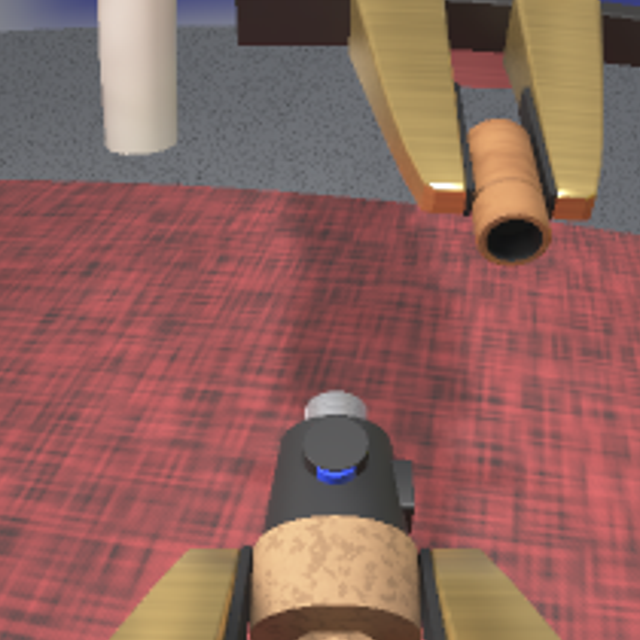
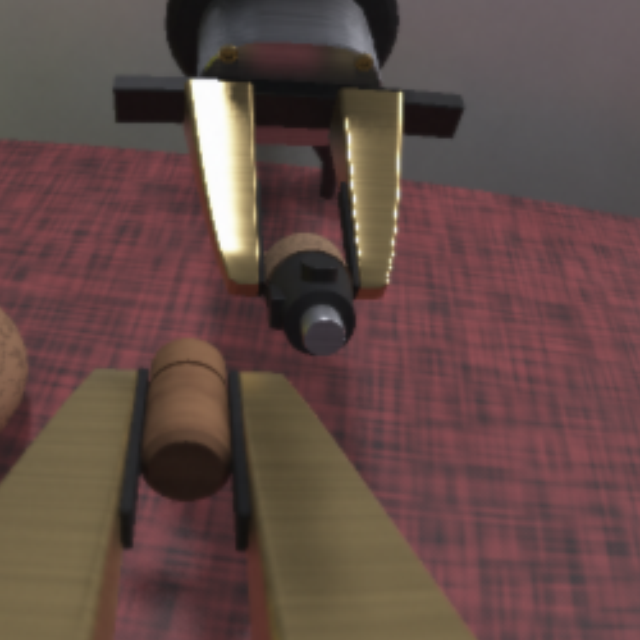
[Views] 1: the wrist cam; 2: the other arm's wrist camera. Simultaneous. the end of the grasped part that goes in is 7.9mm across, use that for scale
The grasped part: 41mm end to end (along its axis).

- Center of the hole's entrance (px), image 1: (514, 240)
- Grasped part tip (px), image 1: (336, 409)
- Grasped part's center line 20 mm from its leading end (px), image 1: (335, 549)
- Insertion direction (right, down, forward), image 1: [-0.04, -0.85, 0.52]
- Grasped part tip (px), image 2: (324, 338)
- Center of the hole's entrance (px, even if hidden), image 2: (188, 370)
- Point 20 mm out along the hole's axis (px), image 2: (189, 311)
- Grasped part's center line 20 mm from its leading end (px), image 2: (309, 293)
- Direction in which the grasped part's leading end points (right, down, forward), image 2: [0.01, 0.43, -0.90]
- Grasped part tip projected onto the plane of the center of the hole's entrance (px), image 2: (349, 413)
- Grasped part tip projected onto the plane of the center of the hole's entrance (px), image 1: (338, 271)
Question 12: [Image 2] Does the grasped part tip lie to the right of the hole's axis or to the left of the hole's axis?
Right
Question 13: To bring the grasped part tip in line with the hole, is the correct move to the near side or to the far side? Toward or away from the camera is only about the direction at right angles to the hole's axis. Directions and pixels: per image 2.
Near side
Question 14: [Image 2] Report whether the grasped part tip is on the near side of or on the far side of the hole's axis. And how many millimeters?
Far side, 12 mm
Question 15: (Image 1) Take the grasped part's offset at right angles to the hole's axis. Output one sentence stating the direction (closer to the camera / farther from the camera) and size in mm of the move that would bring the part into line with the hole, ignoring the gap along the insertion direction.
Move it 3 mm closer to the camera.
